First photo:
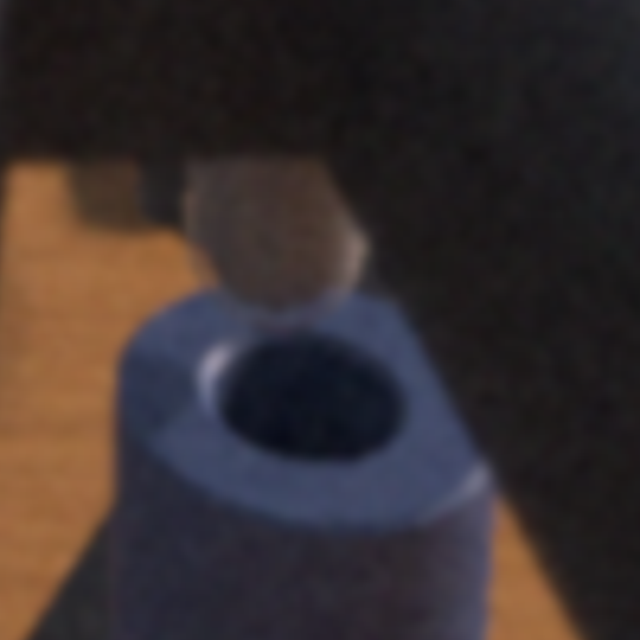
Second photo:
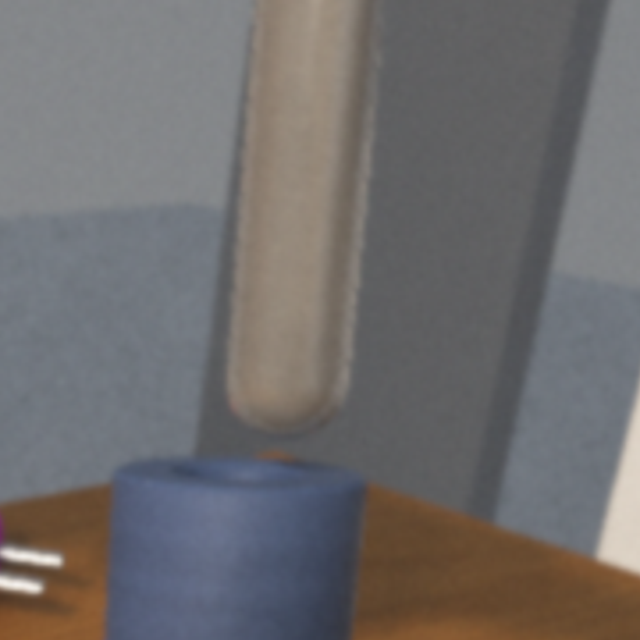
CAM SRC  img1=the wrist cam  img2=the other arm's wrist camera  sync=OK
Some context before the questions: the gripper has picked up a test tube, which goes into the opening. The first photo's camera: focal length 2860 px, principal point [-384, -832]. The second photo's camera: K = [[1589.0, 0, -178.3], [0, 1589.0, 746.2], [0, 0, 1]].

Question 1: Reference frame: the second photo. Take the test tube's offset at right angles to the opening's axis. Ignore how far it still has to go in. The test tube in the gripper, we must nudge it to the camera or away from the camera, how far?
Away from the camera, 0.8 mm.

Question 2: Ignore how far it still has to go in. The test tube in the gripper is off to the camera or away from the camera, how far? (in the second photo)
To the camera, 0.8 mm.

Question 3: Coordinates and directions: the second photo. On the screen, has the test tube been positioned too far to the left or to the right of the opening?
It has been positioned too far to the right.

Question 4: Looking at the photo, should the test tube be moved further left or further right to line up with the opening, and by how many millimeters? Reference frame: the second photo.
Further left, 2.9 mm

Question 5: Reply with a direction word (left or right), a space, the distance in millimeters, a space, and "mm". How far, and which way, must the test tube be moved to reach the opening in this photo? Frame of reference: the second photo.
left 2.9 mm
